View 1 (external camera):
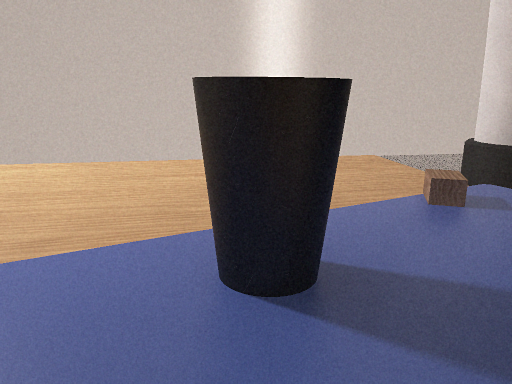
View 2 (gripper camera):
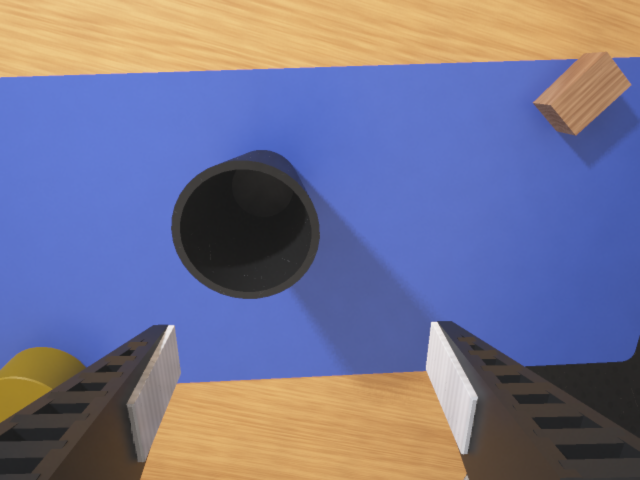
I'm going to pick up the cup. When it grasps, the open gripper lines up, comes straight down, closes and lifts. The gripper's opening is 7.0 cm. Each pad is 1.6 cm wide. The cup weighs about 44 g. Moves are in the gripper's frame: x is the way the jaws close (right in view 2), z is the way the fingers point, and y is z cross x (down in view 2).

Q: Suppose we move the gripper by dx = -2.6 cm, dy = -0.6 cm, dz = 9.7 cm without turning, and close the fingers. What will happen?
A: It's held firmly, and lifts cleanly.

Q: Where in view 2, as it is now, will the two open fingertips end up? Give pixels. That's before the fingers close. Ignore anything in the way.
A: (176, 218) and (321, 217)
